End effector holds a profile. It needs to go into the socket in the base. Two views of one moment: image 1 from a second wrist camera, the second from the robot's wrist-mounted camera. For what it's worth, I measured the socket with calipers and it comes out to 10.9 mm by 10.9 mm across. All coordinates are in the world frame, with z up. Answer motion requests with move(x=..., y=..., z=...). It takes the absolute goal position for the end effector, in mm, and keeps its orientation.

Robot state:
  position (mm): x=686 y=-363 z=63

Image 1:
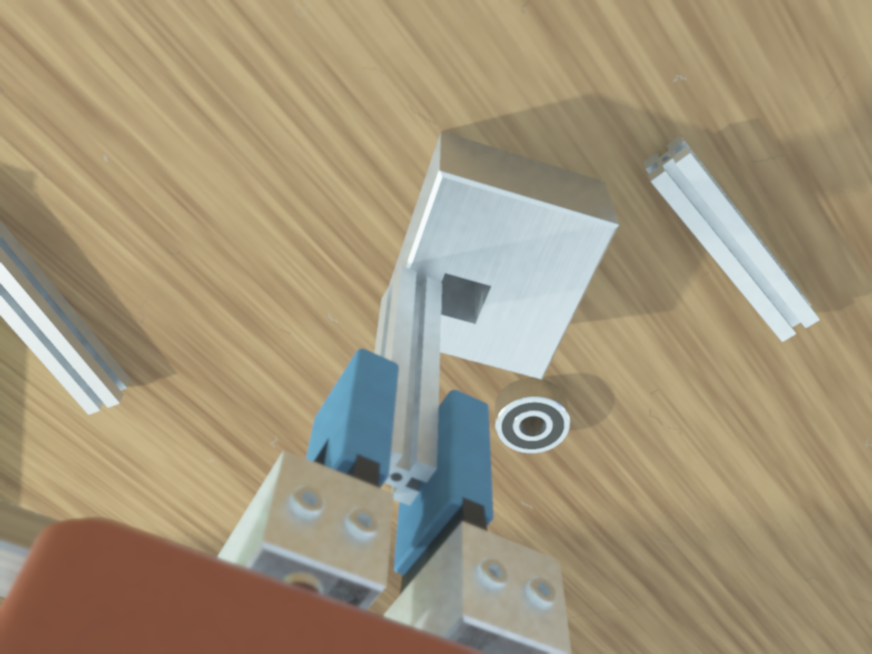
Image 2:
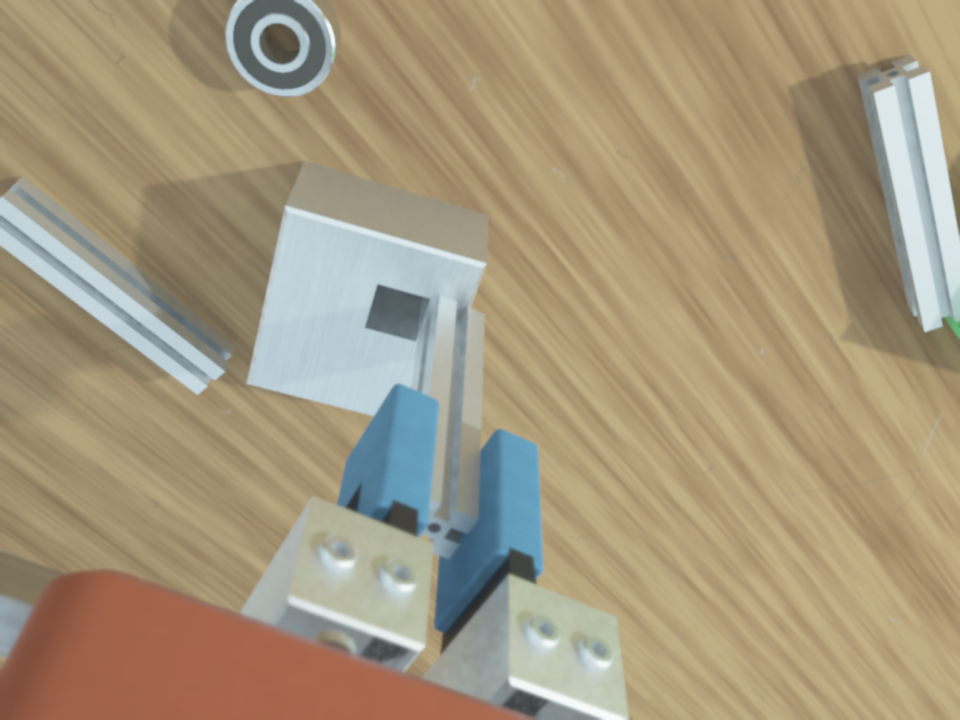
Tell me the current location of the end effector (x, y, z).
x=686 y=-363 z=63

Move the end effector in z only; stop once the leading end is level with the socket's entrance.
move(x=686, y=-363, z=63)
